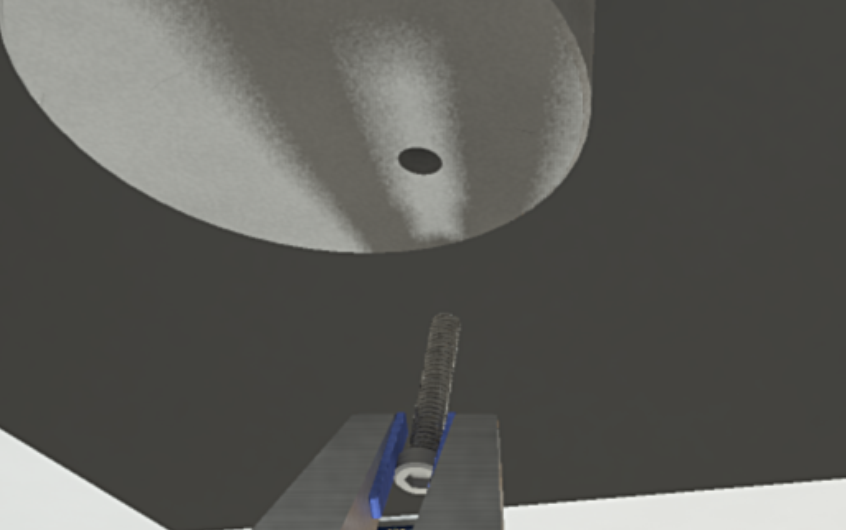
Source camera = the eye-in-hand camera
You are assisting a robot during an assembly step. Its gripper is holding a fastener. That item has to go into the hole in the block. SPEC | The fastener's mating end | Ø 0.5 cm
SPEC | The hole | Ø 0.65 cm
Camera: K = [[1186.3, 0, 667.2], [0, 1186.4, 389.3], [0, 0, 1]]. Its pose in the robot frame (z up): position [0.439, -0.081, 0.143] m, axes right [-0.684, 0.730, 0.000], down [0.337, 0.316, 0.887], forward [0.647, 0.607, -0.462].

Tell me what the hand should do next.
Swing the fastener's tail end 3° right and 14° to the far side, pivoting on its tip. Move the fastener 7 mm left and 35 mm to the near side. Then guide it straight in.
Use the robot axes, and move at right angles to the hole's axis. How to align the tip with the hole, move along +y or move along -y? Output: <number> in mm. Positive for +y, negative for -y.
-23
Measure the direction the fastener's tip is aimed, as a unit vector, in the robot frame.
[0.18, 0.17, -0.97]
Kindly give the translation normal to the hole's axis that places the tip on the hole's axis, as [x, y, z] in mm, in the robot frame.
[-26.6, -23.1, 0.0]
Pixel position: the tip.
[446, 322]
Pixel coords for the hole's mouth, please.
[420, 161]
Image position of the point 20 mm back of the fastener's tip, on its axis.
[431, 410]
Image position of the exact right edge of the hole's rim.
[442, 164]
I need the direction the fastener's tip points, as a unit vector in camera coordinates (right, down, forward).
[0.00, -0.74, 0.67]
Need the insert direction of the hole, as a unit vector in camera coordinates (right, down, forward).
[0.00, -0.89, 0.46]
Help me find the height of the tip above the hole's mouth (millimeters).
7
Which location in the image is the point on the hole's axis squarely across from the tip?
[415, 198]
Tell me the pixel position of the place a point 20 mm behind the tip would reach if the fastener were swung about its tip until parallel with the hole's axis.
[435, 427]
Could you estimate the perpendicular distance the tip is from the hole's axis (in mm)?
35
